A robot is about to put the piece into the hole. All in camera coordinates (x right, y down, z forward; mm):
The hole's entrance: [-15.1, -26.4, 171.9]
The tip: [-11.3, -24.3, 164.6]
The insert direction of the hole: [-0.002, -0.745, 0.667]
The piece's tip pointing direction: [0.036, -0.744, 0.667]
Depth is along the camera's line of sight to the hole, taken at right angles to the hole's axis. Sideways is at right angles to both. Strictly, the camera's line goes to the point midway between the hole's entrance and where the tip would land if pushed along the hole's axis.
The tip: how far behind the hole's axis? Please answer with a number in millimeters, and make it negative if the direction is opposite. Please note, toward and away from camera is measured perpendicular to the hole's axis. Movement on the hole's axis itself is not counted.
-4.5
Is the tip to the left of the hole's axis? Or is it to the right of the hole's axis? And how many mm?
right, 3.3 mm
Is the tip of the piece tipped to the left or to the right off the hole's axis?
right
